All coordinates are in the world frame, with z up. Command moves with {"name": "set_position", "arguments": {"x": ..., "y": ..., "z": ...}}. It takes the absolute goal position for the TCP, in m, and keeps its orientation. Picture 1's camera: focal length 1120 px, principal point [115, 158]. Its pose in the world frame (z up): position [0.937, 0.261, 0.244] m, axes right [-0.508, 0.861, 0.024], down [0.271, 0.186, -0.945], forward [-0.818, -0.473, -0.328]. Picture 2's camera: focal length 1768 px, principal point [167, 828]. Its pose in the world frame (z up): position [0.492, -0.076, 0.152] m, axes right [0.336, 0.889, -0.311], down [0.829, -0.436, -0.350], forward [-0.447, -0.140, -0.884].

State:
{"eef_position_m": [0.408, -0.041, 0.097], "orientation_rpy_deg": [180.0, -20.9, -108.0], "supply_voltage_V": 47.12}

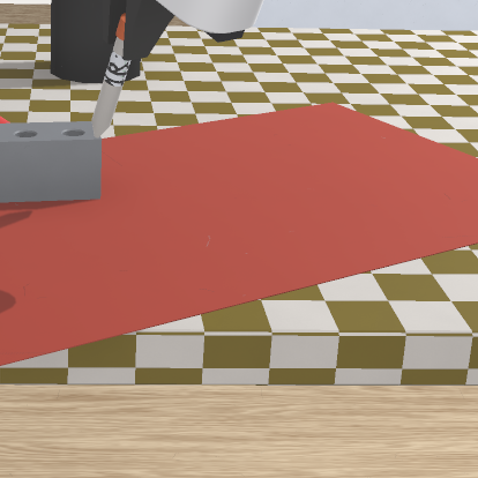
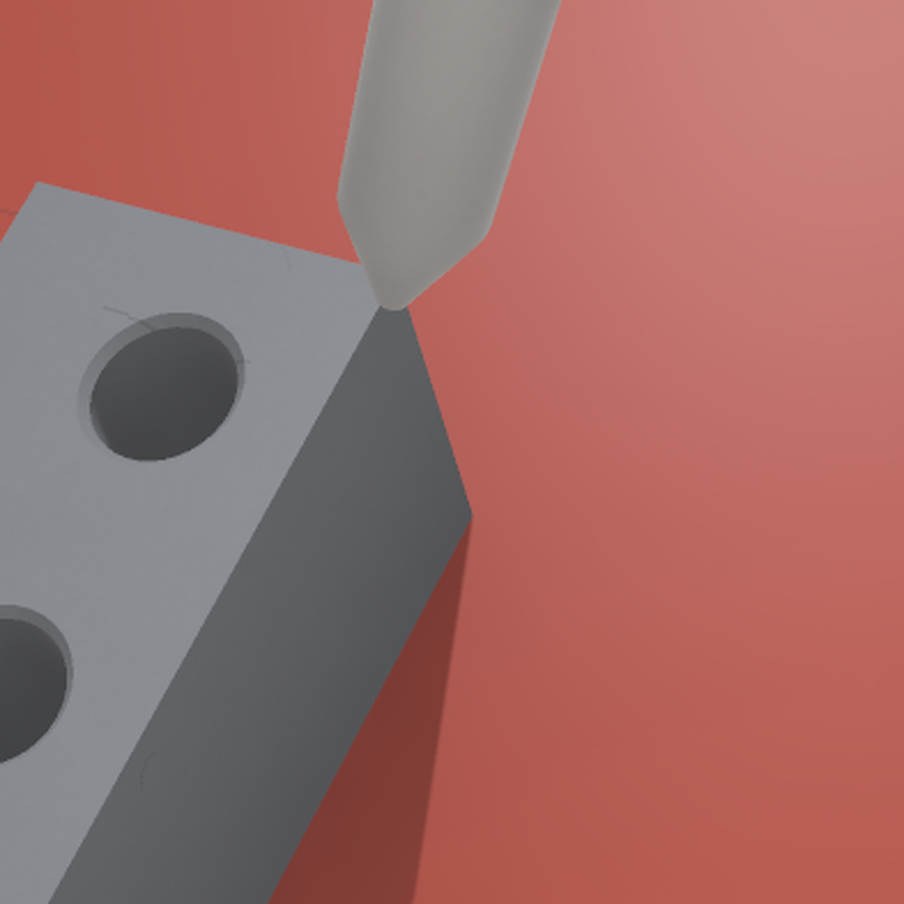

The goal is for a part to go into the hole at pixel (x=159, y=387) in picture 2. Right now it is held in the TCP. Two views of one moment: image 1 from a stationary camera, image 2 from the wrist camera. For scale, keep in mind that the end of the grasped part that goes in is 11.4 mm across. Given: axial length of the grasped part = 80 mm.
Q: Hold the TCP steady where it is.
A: {"name": "set_position", "arguments": {"x": 0.408, "y": -0.041, "z": 0.097}}
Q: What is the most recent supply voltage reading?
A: 47.12 V
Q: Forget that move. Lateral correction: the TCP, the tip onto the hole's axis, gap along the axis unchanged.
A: {"name": "set_position", "arguments": {"x": 0.403, "y": -0.060, "z": 0.097}}
